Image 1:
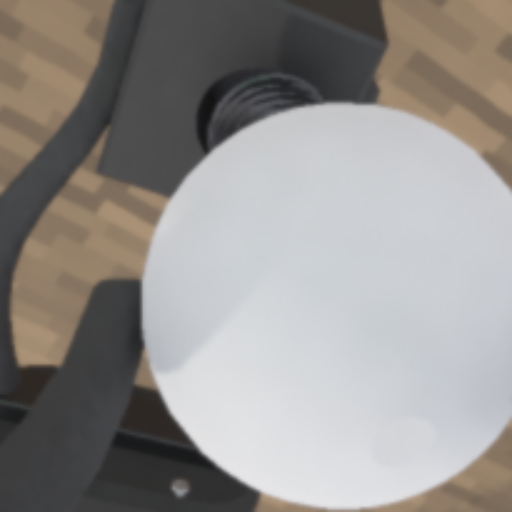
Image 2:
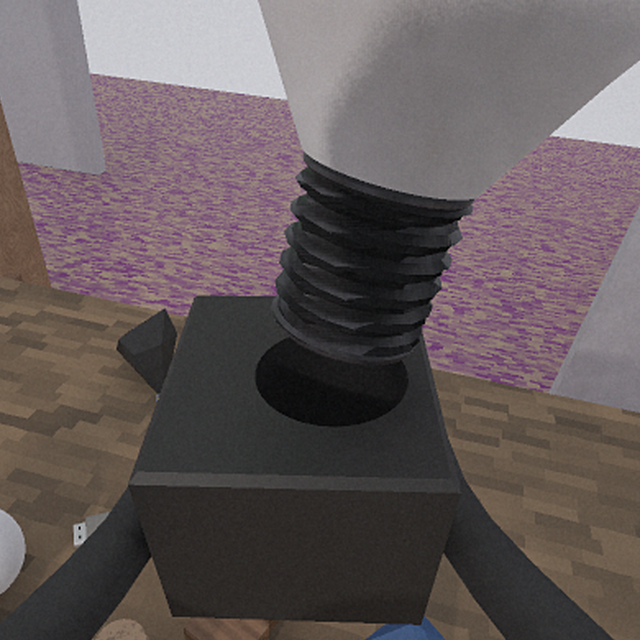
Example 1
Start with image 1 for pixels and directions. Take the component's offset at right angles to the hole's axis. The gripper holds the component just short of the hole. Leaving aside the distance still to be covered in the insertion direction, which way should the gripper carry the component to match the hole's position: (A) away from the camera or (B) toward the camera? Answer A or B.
A
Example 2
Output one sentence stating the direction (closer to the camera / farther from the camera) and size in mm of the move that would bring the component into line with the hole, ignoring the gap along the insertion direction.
Move it 3 mm farther from the camera.
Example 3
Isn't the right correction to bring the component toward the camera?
No
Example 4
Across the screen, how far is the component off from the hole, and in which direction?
3 mm to the right
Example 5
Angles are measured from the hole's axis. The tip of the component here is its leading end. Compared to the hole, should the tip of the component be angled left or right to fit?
Right.
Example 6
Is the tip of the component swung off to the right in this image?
No.
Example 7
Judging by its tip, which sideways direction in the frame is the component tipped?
Left
